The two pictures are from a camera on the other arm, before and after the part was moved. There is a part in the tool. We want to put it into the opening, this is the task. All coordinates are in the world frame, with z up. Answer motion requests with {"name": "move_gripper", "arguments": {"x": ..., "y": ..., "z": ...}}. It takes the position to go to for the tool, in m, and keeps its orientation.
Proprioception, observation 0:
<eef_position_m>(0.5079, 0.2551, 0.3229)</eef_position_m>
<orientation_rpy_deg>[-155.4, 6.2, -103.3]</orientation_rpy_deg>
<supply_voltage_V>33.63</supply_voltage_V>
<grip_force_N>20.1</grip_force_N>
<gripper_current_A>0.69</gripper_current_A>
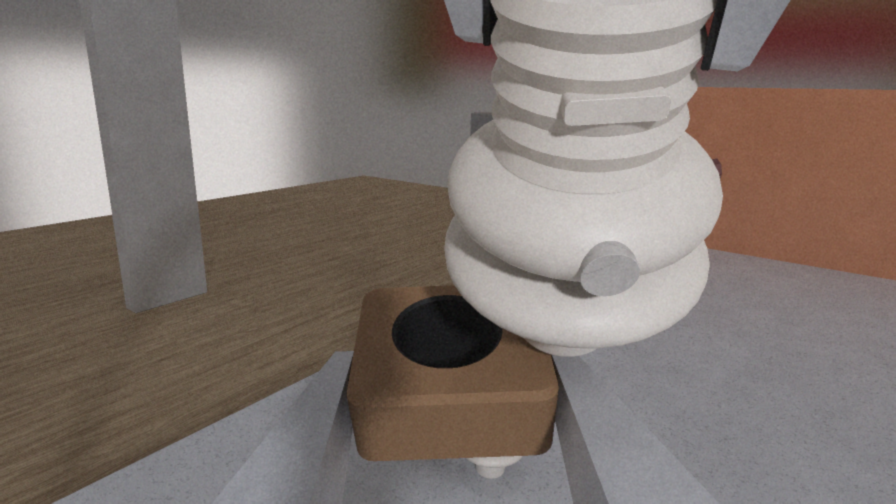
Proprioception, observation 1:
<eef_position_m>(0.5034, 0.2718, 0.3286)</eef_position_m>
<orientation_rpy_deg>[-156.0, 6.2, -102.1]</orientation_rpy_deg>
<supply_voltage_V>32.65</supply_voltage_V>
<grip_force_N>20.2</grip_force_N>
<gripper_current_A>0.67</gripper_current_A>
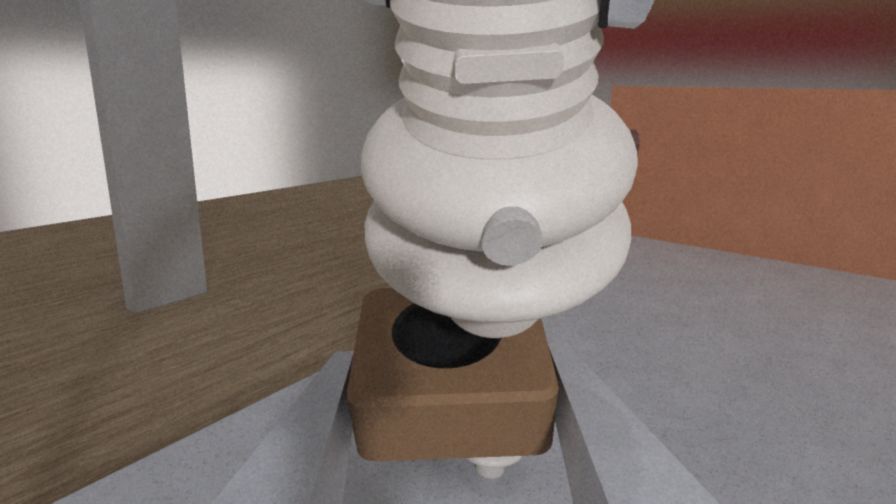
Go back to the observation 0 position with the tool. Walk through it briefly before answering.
Now at (0.5034, 0.2718, 0.3286)
Move by (0.0045, -0.0167, -0.0057)
x: 0.5034 + 0.0045 = 0.5079
y: 0.2718 - 0.0167 = 0.2551
z: 0.3286 - 0.0057 = 0.3229
So: {"name": "move_gripper", "arguments": {"x": 0.5079, "y": 0.2551, "z": 0.3229}}
